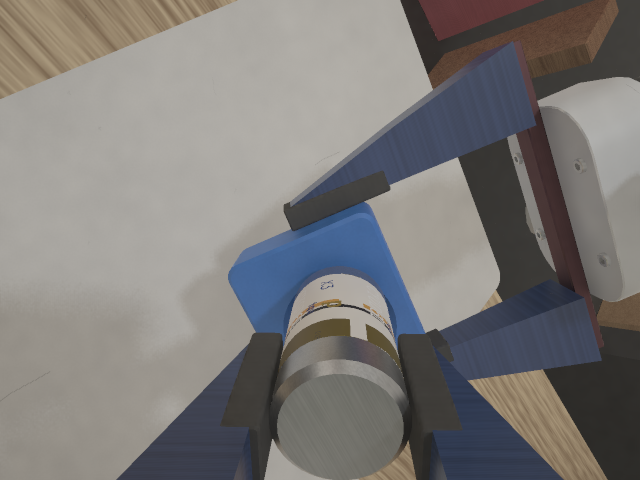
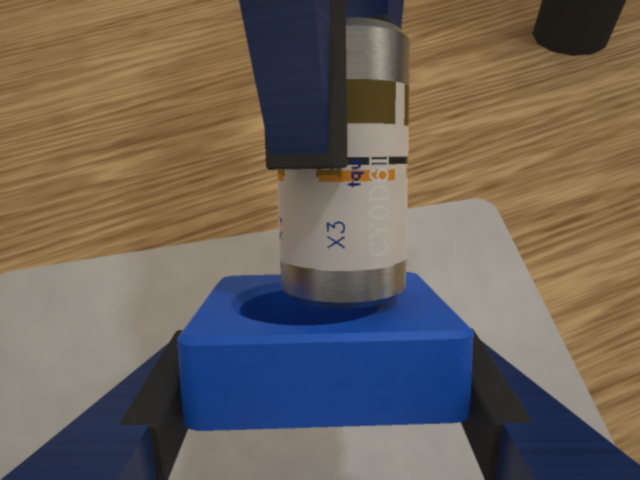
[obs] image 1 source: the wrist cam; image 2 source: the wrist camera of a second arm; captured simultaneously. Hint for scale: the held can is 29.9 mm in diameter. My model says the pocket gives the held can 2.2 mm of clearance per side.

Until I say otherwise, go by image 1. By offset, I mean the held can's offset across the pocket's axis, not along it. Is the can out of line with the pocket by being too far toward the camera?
Yes
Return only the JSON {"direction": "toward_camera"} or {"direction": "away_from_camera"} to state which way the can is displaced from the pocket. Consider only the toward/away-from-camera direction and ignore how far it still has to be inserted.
{"direction": "toward_camera"}
